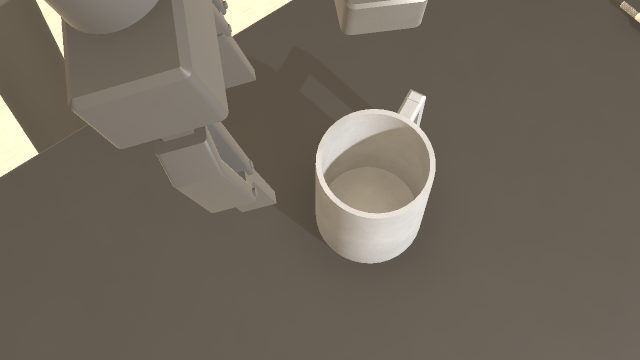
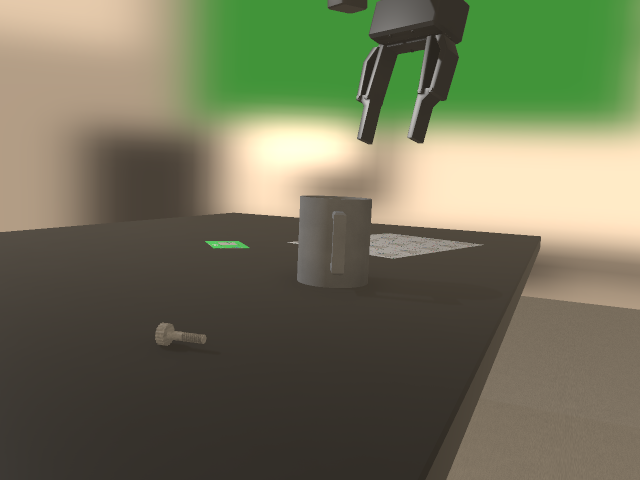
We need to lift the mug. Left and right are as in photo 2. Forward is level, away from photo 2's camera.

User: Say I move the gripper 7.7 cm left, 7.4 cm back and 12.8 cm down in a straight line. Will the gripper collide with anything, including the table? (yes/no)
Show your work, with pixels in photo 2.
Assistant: Path of the gripper's tip: (388, 141) to (317, 258)
Height above the table: 15.6 cm to 2.8 cm
After 8.8 cm, a finger hits the mug at (328, 196).
Answer: yes
